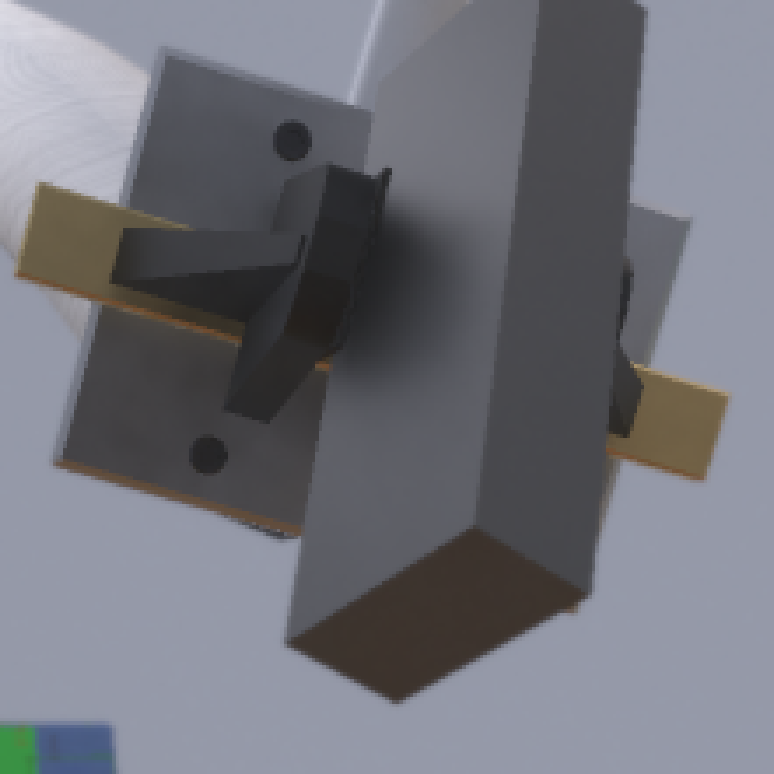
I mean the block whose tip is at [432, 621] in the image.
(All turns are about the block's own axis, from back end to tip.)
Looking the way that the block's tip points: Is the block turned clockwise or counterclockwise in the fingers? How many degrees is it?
23.5° counterclockwise
